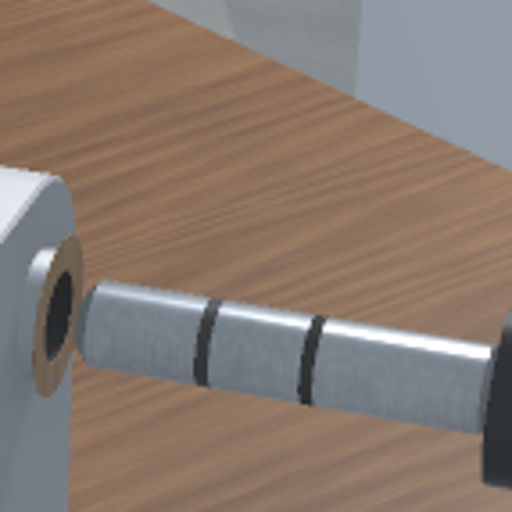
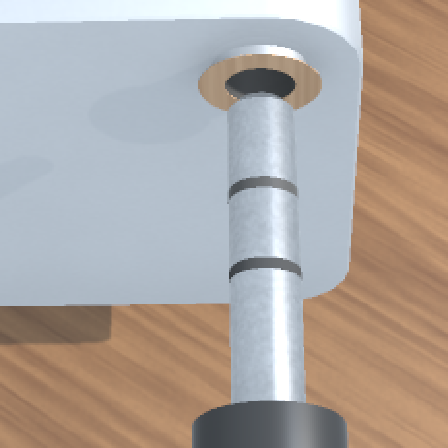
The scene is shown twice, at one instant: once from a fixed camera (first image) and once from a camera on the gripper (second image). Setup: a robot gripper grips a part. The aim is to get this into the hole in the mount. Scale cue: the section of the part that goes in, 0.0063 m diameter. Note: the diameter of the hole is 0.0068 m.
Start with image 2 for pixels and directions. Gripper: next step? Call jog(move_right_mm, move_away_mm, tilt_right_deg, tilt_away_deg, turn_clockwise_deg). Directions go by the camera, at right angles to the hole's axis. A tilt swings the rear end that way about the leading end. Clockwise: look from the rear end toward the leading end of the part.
jog(0.0, 0.0, 0, 0, 0)
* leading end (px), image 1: (84, 321)
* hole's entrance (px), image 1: (58, 316)
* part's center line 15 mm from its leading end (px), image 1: (288, 356)
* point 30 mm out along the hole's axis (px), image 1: (472, 387)
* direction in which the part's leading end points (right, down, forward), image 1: [-0.94, -0.16, 0.30]
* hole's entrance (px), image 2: (259, 85)
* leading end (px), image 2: (260, 103)
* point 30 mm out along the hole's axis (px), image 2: (268, 403)
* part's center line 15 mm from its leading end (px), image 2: (264, 255)
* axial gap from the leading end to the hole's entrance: 2.0 mm
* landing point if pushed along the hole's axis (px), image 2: (260, 85)
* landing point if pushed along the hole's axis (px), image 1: (58, 316)
